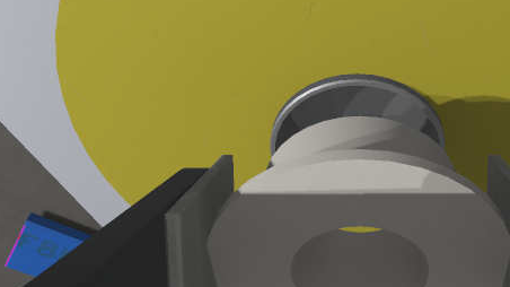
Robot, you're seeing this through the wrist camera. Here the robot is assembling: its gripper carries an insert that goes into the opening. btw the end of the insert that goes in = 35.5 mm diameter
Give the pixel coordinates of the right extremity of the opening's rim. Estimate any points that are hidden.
x=439, y=154
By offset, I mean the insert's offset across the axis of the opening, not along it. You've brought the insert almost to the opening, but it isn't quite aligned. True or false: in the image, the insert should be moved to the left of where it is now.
True
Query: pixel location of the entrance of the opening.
x=357, y=153
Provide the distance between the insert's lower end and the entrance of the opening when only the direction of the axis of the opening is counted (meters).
0.0175
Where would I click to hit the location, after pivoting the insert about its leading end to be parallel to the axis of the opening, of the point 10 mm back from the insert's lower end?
x=360, y=236
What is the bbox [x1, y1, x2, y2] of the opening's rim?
[276, 85, 439, 210]
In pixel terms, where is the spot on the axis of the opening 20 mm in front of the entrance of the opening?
x=356, y=225
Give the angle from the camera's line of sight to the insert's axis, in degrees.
46
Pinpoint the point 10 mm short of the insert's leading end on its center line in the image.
x=360, y=236
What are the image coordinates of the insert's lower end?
x=360, y=192
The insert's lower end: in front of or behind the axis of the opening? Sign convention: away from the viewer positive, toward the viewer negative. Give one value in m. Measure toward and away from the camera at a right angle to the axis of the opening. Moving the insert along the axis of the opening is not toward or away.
-0.0061
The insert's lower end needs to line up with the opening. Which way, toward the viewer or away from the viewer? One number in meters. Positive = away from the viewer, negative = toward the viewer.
0.0061
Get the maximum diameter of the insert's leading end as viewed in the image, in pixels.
193
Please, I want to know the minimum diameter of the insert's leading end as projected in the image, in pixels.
138
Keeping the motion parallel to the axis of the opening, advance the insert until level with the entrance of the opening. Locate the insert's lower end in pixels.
x=361, y=131
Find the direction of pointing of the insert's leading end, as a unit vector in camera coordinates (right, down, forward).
[0.00, -0.56, 0.83]
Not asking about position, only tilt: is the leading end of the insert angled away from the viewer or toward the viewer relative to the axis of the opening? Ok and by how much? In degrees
0°
